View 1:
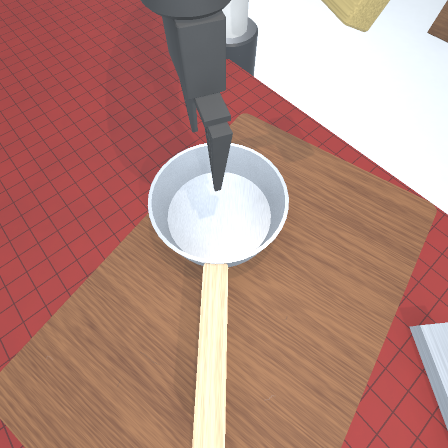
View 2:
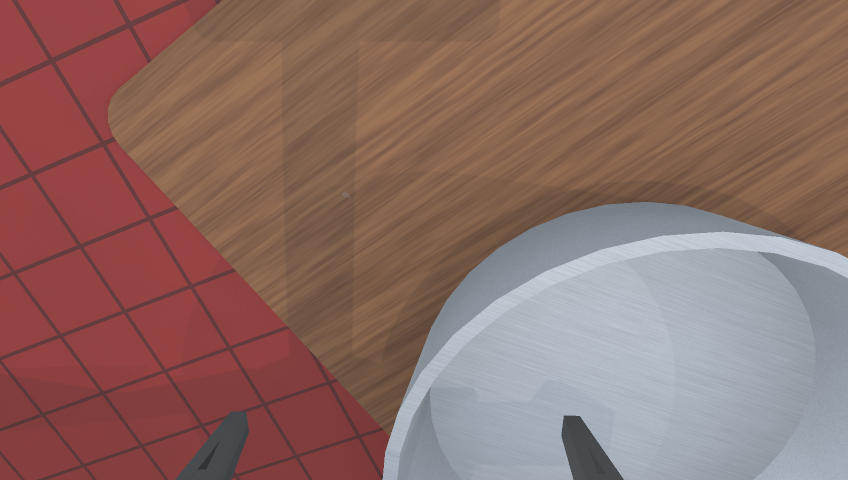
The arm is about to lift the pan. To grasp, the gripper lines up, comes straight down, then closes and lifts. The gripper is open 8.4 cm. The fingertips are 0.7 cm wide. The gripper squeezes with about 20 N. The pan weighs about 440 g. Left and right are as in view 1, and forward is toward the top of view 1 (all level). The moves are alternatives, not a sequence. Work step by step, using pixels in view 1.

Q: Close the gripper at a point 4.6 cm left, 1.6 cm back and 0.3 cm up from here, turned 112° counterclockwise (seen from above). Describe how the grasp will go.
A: Open fingertips: [130, 189] and [193, 148]
Their height above the table: 2.6 cm
Way in: clear.
Between the pads: nothing. They close 0.3 cm to the side of it.
Answer: The fingers miss it, and close on air.

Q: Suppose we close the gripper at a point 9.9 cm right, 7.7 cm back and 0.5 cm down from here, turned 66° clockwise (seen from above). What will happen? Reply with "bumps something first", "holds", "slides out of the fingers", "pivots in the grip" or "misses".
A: Open fingertips: [271, 245] and [325, 196]
Their height above the table: 1.8 cm
Way in: a finger hits the pan at [269, 237].
Answer: bumps something first

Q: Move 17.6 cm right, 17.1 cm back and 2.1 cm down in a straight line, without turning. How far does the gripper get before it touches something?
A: Path of the gripper's tip: [205, 158] to [390, 319]
Height above the table: 2.3 cm to 0.2 cm
After 4.6 cm, a finger hits the pan at [218, 142].
Answer: About 4.6 cm

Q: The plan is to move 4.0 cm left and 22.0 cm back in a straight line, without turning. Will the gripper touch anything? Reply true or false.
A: Path of the gripper's tip: [205, 158] to [146, 382]
Height above the table: 2.3 cm to 2.3 cm
After 4.5 cm, a finger hits the pan at [187, 149].
Answer: true
